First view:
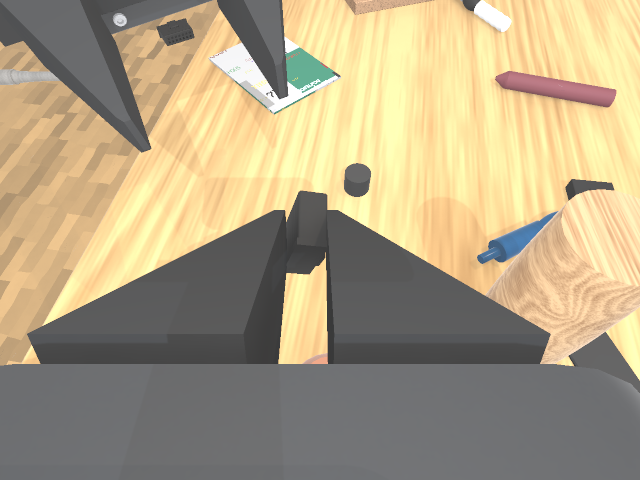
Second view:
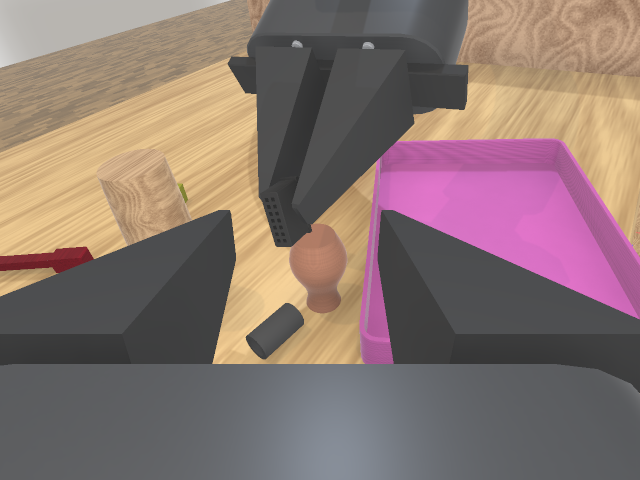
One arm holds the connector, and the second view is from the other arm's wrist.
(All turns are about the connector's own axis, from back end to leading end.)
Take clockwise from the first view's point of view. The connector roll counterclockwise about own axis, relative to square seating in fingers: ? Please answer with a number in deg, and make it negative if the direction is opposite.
-14
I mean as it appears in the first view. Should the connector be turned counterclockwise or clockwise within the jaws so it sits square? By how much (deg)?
14 degrees counterclockwise
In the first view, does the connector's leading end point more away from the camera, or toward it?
Away
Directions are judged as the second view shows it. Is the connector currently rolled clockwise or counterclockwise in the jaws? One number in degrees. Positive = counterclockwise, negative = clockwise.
14
